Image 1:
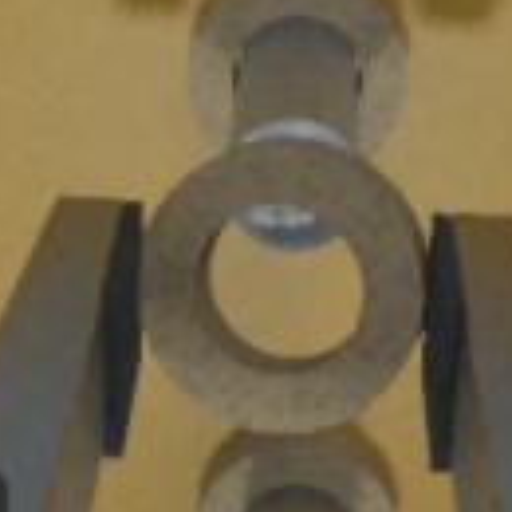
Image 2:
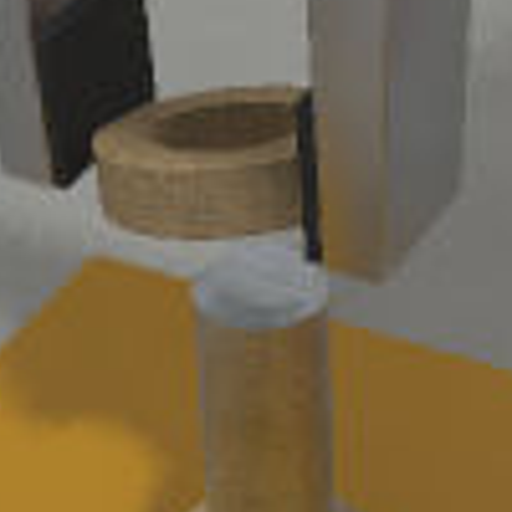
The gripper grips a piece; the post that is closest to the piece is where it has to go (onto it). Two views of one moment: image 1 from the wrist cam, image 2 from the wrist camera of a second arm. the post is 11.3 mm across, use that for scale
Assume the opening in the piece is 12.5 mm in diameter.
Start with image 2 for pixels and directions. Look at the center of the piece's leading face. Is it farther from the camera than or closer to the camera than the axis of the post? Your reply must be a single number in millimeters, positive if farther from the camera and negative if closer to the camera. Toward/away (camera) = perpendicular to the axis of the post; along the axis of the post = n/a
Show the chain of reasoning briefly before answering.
Image 2: leading end at [236, 192], post at [260, 276]
Image 1: leading end at [291, 275], post at [293, 191]
Let g be the gap along the axis, d the offset away from image 2's camera, and s the offset to the right in image 2
s ≈ -1.6 mm
In image 2 it looks 6.6 mm out along the axis: 0.81 g + 0.58 d = 6.6
In image 1 it looks 6.3 mm out along the axis: 0.34 g - 0.8 d - 0.49 s = 6.3
Solving: g = 10.0 mm, d = -2.6 mm
So: -2.6
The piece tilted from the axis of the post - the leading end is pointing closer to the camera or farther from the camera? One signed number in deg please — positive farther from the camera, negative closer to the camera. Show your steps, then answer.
If it were straight, the piece would be seen about 57° from end-on
It's seen about 71° from end-on
Its tail end leans 71 - 57 = 14° farther from the camera, so its leading end points closer to the camera
So: -14
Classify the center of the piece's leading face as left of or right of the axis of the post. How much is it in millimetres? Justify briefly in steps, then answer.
Leading end at [236, 192], post at [260, 276]
Gap along the axis ≈ 10.0 mm
Pushed straight on, it lands at [241, 296]
Its miss has a component of 19.3 px left
Scale that way ≈ 12.32 px/mm
Offset = 19.3 / 12.32 = 1.6 mm
So: left, 1.6 mm
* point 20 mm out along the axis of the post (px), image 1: [290, 289]
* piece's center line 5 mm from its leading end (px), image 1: [278, 289]
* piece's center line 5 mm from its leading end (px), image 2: [229, 132]
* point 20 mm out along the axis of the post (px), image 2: [251, 65]
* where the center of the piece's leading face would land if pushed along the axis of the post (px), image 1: [292, 228]
